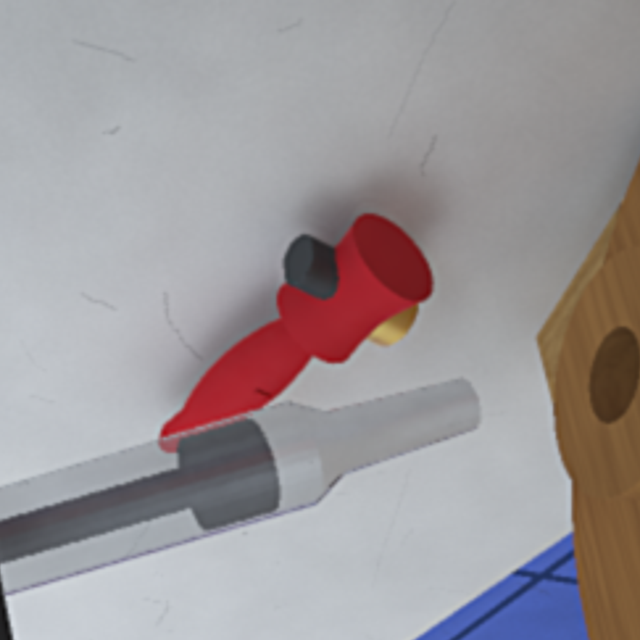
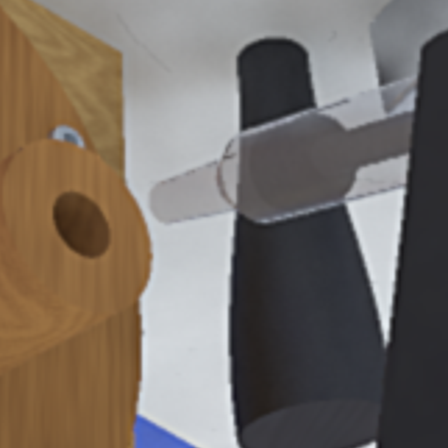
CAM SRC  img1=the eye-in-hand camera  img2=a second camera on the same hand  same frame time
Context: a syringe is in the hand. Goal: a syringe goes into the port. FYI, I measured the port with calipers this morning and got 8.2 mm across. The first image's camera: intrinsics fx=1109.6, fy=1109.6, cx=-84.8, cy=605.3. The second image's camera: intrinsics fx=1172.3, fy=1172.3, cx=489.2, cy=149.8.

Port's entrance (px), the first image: (614, 375)
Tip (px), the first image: (466, 404)
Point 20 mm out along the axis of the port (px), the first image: (374, 370)
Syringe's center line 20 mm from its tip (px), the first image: (240, 471)
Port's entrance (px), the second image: (82, 224)
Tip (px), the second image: (166, 202)
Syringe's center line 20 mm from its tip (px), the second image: (295, 165)
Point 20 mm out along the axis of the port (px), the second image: (216, 147)
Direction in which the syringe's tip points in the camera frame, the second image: [-0.78, 0.21, 0.59]
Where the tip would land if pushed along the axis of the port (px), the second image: (81, 250)
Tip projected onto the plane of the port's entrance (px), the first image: (622, 407)
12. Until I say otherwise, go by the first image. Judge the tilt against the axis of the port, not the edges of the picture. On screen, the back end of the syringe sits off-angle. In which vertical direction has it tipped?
Down
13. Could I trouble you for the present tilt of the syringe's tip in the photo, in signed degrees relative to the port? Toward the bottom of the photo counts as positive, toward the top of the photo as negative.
-18°
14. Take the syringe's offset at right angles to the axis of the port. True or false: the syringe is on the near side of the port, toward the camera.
True
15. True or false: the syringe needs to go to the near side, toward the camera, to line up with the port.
False
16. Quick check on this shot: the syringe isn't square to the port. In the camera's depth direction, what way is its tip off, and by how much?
Away from the camera, 6°
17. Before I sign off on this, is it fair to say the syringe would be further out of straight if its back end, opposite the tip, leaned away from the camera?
No
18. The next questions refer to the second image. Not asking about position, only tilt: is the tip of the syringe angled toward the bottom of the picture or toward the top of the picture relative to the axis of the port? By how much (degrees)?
8° up
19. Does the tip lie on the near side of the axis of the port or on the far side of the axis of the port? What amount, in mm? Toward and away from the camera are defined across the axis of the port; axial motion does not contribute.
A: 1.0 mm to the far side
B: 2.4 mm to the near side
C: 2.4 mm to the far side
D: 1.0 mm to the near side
B
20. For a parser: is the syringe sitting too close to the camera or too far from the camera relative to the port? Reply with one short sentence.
It is too close to the camera.
